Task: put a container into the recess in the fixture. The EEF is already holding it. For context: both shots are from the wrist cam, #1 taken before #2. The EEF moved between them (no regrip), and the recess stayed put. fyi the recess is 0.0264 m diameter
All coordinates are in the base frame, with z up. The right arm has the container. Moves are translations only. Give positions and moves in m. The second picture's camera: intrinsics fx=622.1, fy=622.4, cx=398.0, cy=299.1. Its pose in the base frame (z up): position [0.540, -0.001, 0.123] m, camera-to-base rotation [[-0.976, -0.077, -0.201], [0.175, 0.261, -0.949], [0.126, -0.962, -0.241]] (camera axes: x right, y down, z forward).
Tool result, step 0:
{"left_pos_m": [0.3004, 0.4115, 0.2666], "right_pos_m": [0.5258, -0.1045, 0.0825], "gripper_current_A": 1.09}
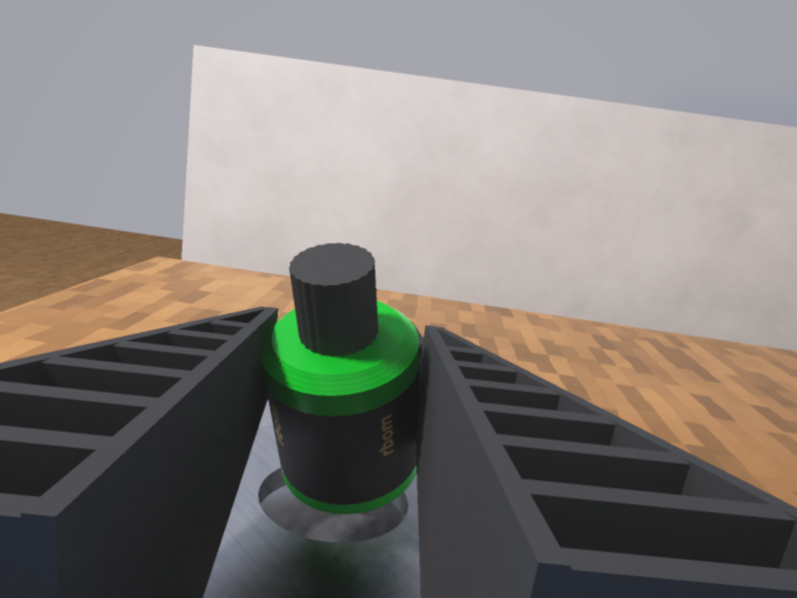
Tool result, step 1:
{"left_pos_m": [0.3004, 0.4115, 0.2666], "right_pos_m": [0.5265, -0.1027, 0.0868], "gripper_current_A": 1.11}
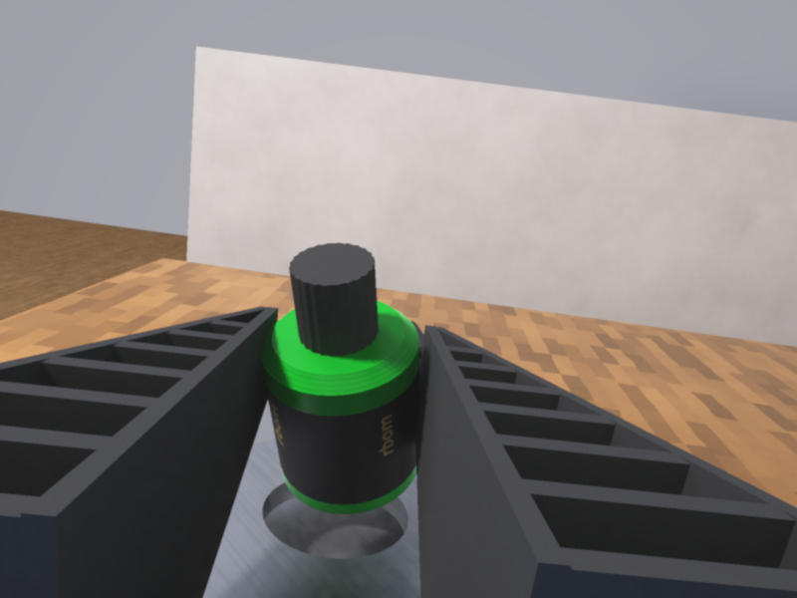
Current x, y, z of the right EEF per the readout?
[0.5265, -0.1027, 0.0868]

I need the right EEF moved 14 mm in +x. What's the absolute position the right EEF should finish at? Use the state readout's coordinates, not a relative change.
[0.5405, -0.1027, 0.0868]

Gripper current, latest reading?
1.11 A

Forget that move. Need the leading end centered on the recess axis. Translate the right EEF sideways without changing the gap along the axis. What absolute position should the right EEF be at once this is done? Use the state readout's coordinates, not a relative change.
[0.5282, -0.1034, 0.0868]

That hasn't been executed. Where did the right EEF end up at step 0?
[0.5258, -0.1045, 0.0825]
